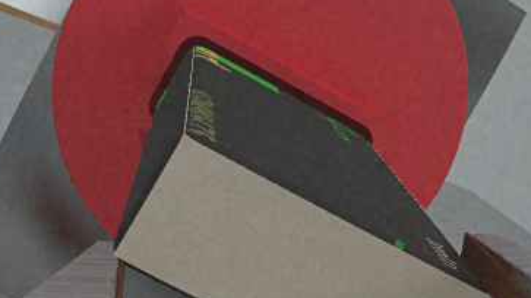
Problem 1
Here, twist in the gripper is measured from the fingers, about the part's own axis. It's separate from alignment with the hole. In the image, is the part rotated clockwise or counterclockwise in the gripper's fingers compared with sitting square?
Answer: clockwise
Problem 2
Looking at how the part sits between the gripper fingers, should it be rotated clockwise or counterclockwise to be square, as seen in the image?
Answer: Counterclockwise
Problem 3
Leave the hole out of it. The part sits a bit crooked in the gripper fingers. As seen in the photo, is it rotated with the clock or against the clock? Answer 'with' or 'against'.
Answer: with
